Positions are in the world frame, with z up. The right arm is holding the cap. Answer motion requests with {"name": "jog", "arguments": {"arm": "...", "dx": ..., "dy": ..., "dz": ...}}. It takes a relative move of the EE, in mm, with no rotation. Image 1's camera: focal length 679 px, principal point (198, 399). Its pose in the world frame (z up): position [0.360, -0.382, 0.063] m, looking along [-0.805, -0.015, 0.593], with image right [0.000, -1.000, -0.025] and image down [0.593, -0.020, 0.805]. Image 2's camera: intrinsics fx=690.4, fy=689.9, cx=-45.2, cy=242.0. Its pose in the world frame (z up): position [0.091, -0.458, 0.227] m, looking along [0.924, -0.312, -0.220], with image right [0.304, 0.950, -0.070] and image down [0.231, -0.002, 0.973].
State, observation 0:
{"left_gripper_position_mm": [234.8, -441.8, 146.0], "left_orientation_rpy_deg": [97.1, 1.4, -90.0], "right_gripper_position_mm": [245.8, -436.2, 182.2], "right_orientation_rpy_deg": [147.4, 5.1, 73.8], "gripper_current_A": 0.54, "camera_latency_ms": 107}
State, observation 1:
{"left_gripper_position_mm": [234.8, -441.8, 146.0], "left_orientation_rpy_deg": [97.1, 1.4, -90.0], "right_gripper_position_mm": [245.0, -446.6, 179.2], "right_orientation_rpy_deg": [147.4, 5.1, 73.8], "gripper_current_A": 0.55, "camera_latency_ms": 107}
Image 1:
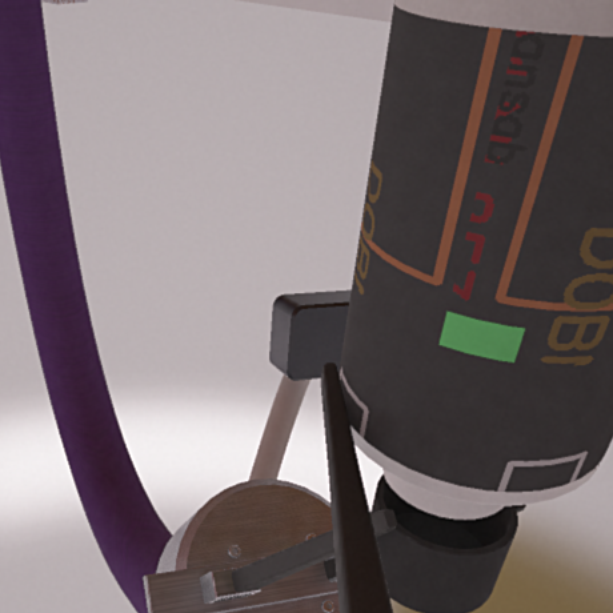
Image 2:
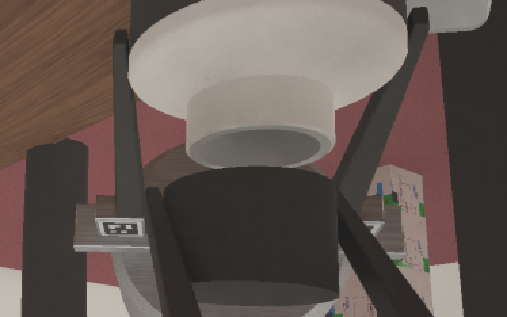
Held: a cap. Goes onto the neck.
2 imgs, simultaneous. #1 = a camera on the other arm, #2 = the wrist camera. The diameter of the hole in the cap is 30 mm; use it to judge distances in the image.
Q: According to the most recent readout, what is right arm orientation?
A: [147.4, 5.1, 73.8]
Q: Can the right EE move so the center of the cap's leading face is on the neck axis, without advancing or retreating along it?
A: {"name": "jog", "arguments": {"arm": "right", "dx": 0.4, "dy": 2.3, "dz": 0.1}}
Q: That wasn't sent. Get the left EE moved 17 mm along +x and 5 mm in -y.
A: {"name": "jog", "arguments": {"arm": "left", "dx": 17.0, "dy": -5.0, "dz": 0.0}}
